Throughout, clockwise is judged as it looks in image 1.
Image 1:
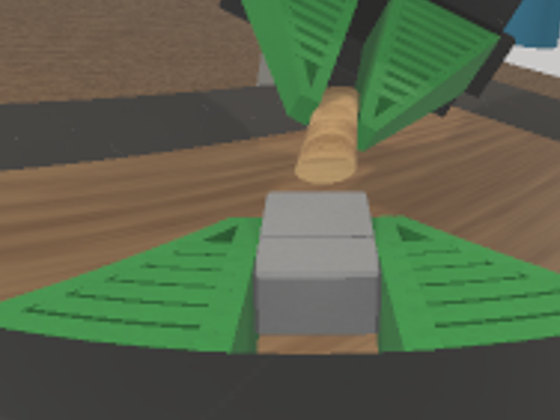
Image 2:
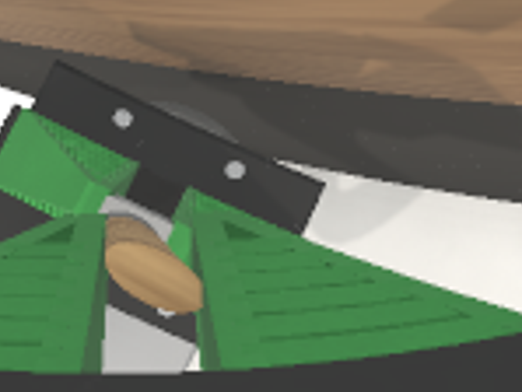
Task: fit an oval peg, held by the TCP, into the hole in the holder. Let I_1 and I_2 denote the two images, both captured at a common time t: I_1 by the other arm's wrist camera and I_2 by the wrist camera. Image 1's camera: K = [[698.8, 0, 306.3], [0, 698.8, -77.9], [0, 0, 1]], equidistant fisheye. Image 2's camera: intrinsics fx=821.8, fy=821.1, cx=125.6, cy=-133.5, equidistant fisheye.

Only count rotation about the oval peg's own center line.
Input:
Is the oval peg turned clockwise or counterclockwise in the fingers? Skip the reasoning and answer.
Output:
Counterclockwise

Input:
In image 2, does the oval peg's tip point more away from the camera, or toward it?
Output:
Away
